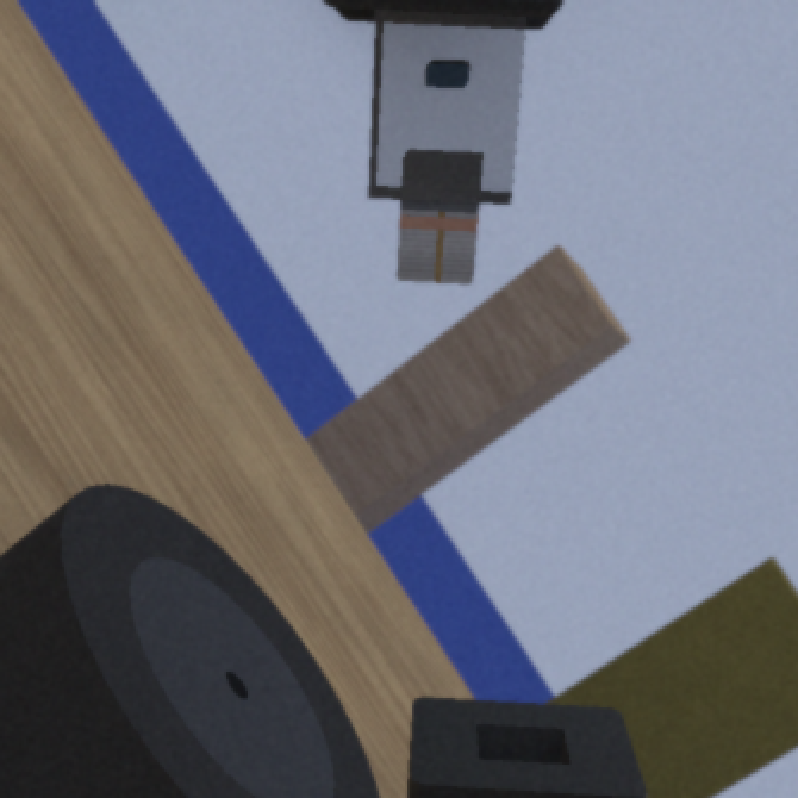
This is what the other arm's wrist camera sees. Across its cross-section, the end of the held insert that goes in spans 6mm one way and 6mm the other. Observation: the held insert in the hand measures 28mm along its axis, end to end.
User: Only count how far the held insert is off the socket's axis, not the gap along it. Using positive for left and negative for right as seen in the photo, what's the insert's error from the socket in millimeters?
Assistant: +9.5 mm

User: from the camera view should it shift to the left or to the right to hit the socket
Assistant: to the right

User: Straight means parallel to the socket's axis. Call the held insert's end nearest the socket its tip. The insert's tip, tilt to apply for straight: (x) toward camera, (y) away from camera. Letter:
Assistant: x

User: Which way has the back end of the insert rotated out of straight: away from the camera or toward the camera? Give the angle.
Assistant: Toward the camera, 5°

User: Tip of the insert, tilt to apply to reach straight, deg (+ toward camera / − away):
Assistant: 5°

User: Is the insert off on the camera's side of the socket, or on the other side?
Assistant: the other side
